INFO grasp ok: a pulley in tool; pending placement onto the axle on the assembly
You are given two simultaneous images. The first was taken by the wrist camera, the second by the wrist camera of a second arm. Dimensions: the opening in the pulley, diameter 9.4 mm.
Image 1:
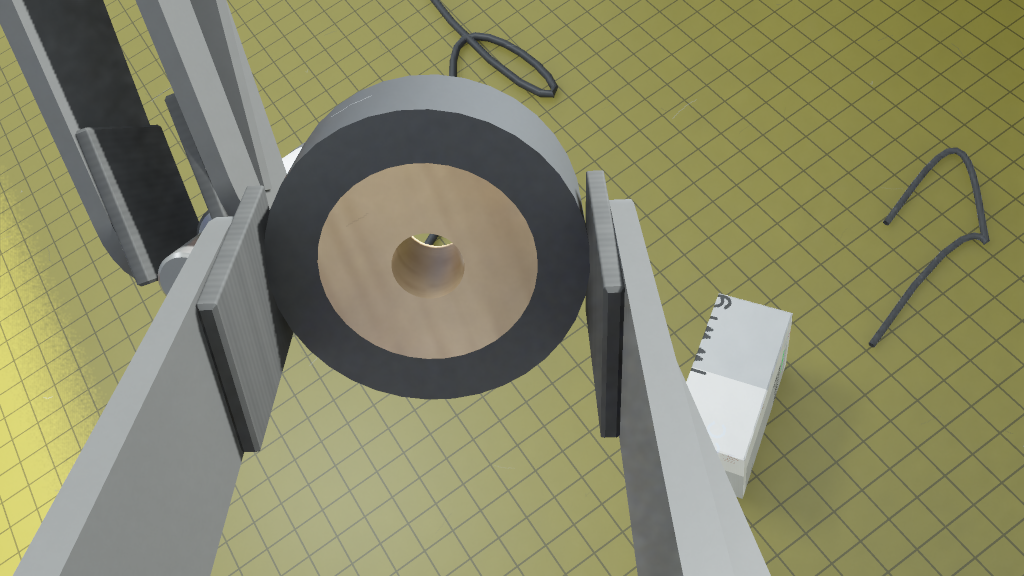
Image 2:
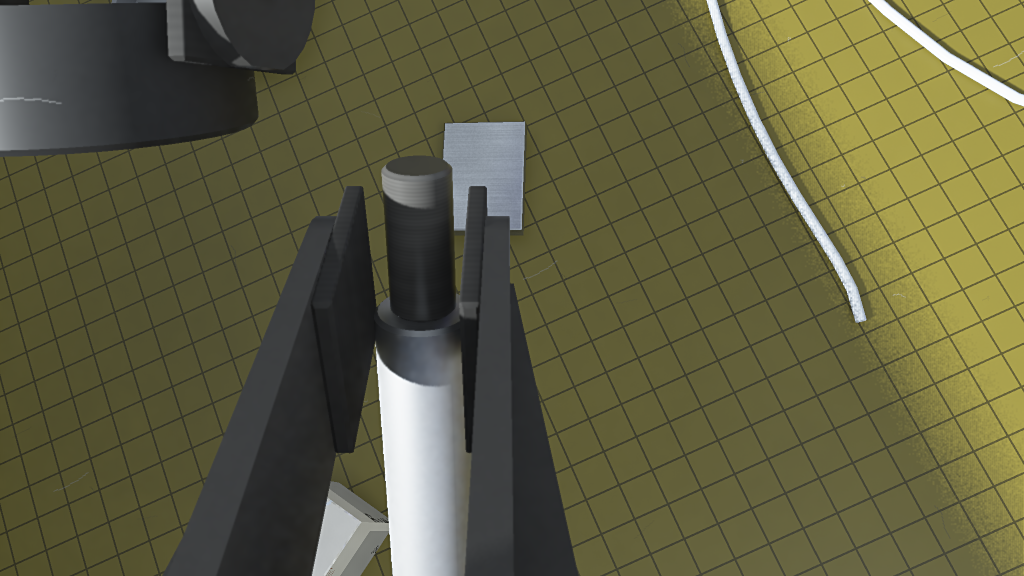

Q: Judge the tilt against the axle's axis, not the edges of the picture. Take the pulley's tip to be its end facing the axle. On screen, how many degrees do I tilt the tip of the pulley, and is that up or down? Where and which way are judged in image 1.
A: 8°, down
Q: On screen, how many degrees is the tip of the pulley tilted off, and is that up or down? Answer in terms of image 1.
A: 8°, up
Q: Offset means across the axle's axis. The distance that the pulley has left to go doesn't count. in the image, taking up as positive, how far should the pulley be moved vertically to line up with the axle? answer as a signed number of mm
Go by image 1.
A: -12.3 mm
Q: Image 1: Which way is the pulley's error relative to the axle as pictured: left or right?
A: Right
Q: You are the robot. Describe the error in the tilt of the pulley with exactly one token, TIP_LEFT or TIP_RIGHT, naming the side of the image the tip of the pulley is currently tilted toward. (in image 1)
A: TIP_LEFT
